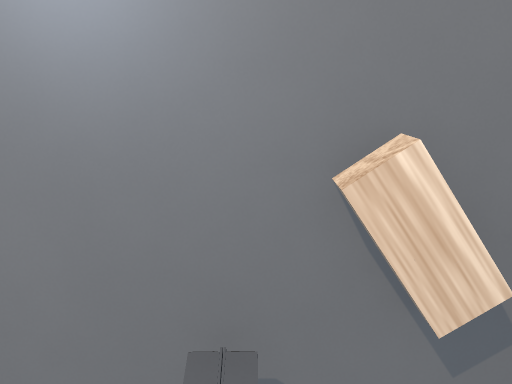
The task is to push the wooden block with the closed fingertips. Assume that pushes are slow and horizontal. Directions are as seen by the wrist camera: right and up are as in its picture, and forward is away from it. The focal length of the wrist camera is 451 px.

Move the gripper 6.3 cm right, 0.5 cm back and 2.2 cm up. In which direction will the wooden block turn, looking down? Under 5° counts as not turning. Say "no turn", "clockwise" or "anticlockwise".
anticlockwise

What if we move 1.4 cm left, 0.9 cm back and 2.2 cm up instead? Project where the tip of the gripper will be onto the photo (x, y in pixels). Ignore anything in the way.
(165, 286)

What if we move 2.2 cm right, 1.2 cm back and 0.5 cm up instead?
(311, 357)
